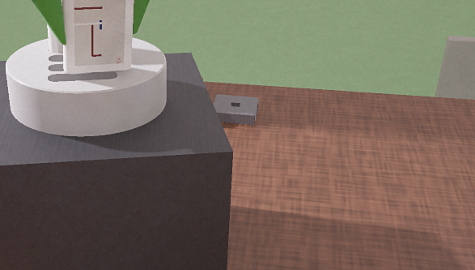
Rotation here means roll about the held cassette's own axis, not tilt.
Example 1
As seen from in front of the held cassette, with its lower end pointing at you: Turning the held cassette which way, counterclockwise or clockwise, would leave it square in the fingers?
clockwise
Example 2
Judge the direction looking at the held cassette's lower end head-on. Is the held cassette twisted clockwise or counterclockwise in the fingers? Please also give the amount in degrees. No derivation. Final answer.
8° counterclockwise
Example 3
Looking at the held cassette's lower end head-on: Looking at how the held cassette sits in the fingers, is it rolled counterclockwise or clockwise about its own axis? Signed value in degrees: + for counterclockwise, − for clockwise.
+8
